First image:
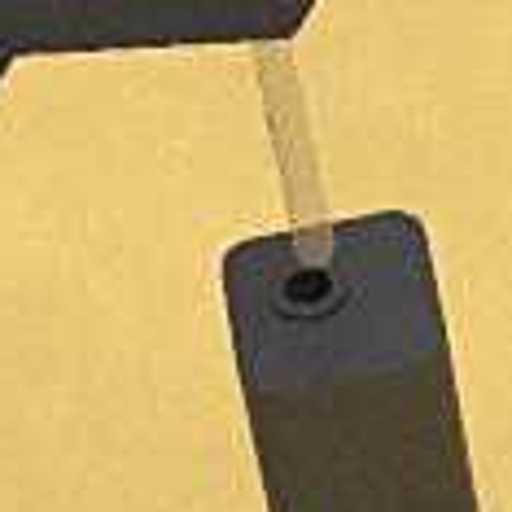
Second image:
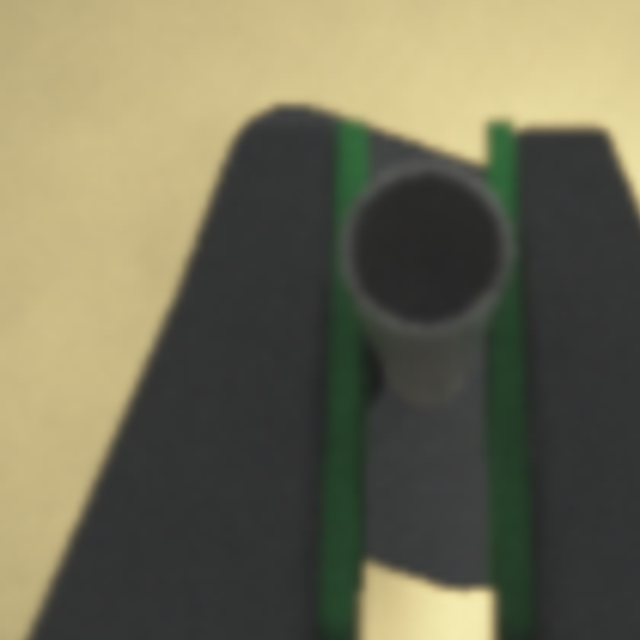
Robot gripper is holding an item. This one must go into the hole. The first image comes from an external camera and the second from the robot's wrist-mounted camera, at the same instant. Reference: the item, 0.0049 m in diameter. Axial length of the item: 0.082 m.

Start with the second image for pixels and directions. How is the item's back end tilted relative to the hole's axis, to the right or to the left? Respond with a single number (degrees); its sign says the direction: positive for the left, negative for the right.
+2
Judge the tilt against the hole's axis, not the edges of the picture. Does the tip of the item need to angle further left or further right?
Further left
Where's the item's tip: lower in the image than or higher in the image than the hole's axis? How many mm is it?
0 mm
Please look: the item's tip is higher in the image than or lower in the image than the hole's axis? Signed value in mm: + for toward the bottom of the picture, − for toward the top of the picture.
0
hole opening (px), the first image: [307, 286]
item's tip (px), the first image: [316, 252]
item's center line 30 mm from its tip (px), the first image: [278, 77]
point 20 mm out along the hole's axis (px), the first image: [285, 177]
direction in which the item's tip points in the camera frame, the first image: [0.07, 0.74, 0.67]
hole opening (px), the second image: [336, 374]
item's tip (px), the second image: [426, 364]
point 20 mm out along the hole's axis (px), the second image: [338, 362]
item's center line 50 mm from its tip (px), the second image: [426, 315]
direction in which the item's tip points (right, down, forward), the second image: [0.00, 0.17, 0.99]
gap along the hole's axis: 11 mm
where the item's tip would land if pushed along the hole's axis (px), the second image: [419, 371]
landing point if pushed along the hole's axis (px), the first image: [328, 311]
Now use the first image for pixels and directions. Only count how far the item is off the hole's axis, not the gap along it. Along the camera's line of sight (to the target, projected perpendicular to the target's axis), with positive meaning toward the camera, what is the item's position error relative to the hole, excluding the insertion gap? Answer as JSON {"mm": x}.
{"mm": 5}
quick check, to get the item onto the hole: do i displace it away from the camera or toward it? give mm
away from the camera, 5 mm
